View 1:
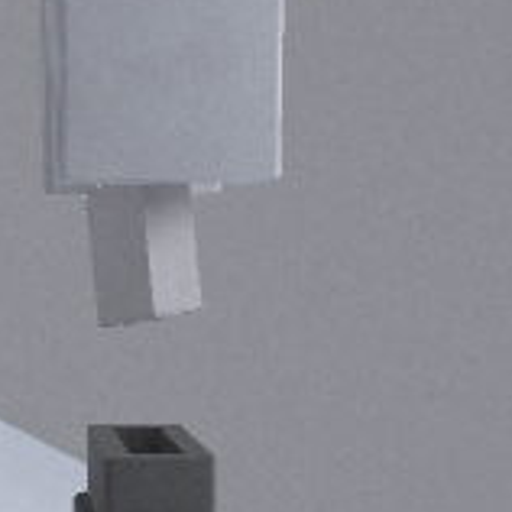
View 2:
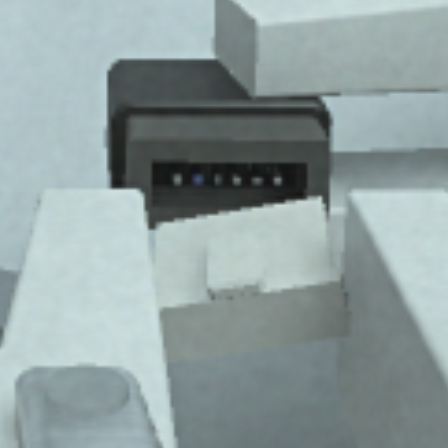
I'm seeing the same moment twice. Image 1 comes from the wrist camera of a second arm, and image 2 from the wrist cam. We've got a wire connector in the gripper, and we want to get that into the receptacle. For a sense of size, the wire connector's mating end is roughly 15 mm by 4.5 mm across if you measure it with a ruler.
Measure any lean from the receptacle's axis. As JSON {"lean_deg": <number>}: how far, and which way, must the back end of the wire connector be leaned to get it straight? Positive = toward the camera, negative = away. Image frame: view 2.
{"lean_deg": 3}

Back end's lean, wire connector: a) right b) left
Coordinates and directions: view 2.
b

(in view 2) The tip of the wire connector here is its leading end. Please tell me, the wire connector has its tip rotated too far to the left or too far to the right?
Too far to the right.

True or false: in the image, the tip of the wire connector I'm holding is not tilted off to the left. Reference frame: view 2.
True

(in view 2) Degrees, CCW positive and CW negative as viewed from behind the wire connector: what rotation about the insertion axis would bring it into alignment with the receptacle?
-14°

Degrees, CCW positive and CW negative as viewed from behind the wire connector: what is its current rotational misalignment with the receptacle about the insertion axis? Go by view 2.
14°

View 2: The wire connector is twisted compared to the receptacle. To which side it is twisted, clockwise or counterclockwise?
Counterclockwise

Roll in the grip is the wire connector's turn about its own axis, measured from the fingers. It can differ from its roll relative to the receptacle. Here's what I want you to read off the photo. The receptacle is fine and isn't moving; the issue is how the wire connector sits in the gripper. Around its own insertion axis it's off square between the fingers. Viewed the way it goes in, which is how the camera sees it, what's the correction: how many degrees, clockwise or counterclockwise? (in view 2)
14 degrees clockwise
